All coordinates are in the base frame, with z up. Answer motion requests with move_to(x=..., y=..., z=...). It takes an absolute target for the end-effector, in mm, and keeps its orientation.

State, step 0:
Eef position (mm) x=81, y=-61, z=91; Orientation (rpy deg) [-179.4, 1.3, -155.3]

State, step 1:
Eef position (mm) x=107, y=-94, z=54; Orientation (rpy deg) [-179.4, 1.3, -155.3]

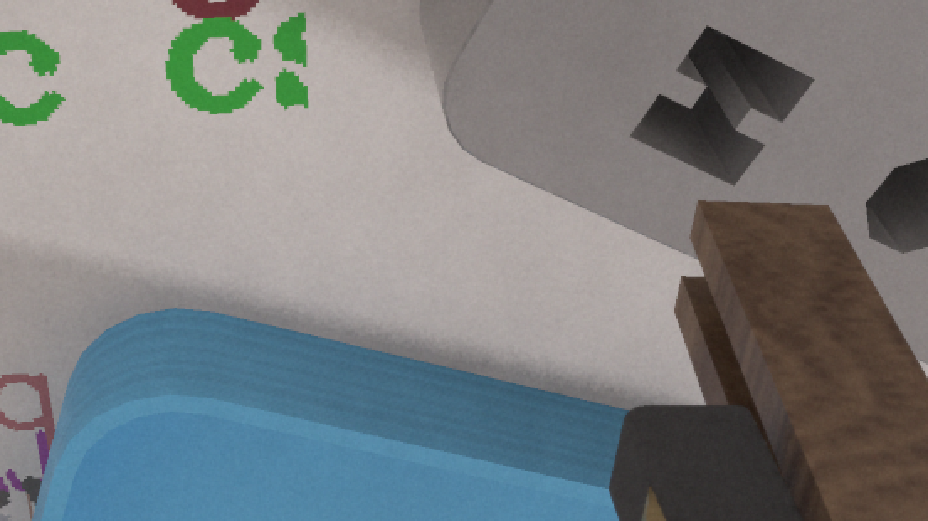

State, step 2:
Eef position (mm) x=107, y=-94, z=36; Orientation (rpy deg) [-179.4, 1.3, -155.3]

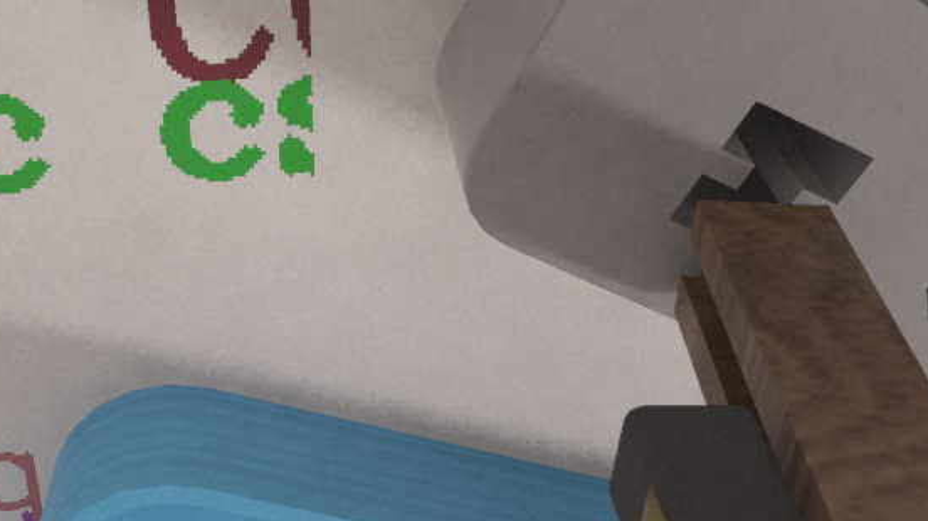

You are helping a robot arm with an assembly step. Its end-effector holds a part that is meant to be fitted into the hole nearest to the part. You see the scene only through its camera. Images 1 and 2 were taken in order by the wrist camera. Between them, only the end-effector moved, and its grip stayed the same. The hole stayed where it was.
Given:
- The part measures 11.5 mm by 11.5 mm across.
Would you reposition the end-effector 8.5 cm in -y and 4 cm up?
move_to(x=107, y=-179, z=76)

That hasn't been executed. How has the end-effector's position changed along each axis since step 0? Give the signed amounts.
x=26, y=-33, z=-55

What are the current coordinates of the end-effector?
x=107, y=-94, z=36
